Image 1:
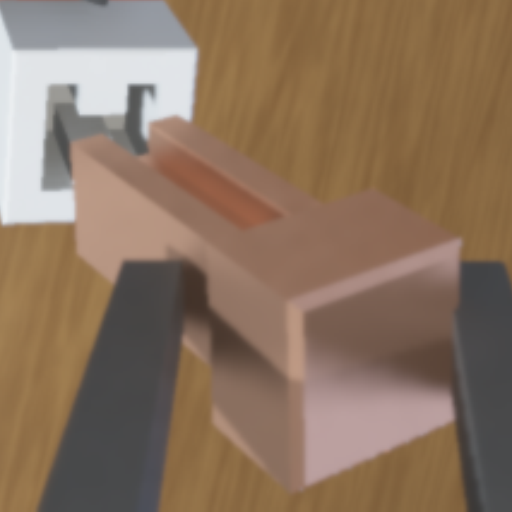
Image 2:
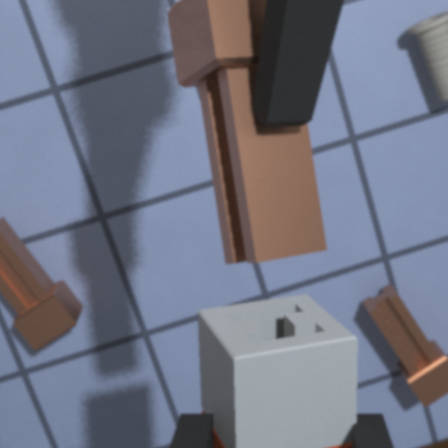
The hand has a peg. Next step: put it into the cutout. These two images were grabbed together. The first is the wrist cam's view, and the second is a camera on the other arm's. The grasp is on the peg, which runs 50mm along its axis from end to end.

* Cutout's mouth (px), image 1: [101, 137]
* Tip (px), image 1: [127, 182]
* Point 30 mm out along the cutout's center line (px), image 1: [148, 242]
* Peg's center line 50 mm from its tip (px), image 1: [381, 367]
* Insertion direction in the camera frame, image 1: [-0.30, -0.26, 0.92]
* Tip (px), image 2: [275, 257]
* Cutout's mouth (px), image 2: [274, 322]
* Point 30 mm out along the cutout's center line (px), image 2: [272, 166]
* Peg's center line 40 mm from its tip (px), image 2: [242, 44]
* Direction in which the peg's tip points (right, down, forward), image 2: [0.15, 0.99, 0.00]
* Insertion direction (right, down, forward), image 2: [0.01, 0.96, 0.27]
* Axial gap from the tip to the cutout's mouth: 12.5 mm
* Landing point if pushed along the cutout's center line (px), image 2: [275, 319]
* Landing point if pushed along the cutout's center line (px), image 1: [109, 142]

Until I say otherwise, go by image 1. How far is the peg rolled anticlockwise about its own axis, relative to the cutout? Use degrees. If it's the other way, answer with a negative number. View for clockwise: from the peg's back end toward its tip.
+7

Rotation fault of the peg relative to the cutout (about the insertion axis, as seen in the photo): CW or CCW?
CCW

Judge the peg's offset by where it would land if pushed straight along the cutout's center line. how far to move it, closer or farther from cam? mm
closer, 1.2 mm

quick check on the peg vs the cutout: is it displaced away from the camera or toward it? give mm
away from the camera, 1.2 mm

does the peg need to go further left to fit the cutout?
yes

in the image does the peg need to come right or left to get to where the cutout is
left

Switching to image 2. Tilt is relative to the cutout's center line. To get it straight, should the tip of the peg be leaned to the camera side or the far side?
Lean it 16° to the far side.
